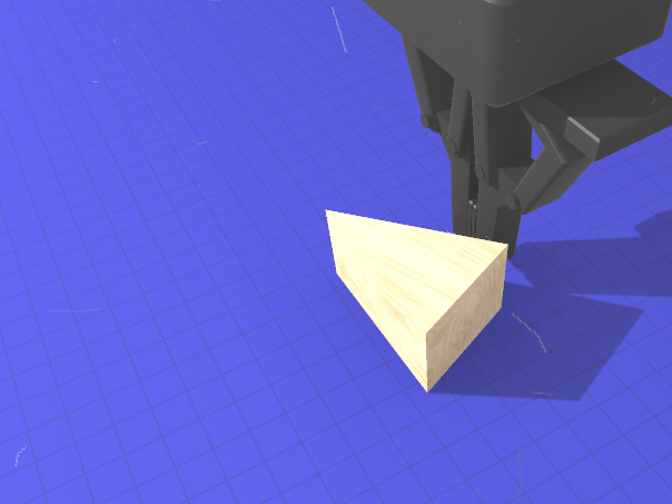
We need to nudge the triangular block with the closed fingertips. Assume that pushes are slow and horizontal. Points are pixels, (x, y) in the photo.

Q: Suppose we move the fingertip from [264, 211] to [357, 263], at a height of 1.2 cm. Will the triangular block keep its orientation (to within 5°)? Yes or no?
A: Yes
